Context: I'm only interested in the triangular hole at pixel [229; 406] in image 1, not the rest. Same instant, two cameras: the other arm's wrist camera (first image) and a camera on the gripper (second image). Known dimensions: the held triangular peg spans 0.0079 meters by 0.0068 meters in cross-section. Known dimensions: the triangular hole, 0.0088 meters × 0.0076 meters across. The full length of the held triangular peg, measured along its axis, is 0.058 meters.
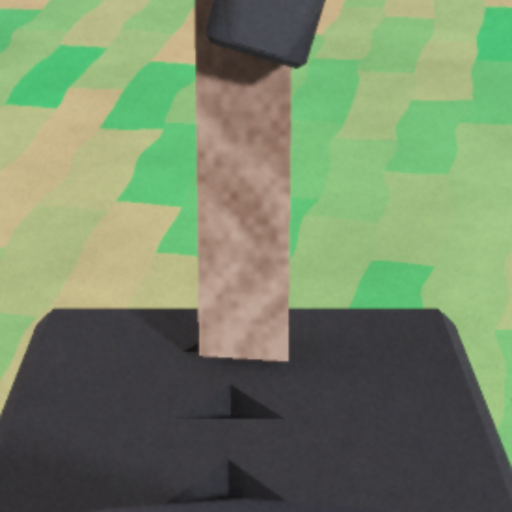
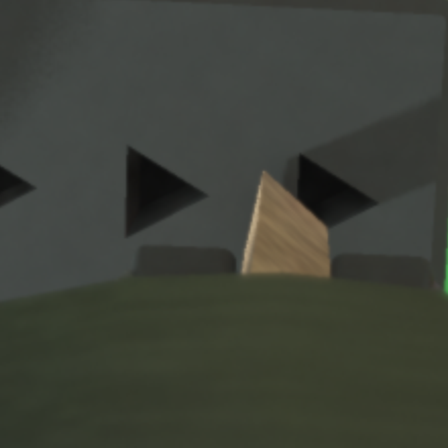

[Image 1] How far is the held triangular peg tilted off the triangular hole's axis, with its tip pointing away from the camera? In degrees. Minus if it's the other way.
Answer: 0

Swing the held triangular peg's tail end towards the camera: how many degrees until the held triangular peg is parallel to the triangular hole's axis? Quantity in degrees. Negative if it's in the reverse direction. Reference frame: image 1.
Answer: 0

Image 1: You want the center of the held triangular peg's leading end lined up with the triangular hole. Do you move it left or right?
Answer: Left

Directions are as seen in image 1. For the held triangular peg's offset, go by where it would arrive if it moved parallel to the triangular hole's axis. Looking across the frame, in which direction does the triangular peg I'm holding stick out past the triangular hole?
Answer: To the right.

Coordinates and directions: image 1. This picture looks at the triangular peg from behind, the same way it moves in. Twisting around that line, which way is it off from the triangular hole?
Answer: Clockwise.

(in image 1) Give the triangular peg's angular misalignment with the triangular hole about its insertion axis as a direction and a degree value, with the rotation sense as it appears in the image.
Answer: clockwise 10 deg

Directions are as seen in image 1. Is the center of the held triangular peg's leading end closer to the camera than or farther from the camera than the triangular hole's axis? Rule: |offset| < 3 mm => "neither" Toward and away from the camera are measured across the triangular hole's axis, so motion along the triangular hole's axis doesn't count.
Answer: Farther

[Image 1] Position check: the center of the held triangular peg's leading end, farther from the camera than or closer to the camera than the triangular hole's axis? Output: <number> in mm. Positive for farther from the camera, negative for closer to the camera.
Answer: 11.5
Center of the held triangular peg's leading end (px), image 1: [248, 349]
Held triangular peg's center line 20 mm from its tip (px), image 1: [248, 122]
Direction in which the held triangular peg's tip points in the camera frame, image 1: [0.00, 0.91, 0.41]
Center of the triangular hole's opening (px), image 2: [153, 193]
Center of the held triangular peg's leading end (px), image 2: [278, 216]
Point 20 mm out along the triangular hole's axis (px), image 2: [131, 239]
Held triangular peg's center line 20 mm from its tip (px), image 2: [275, 266]
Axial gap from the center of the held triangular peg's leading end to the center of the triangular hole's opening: 0.8 mm
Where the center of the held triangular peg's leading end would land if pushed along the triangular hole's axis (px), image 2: [278, 215]
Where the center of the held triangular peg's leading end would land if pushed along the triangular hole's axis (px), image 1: [248, 358]
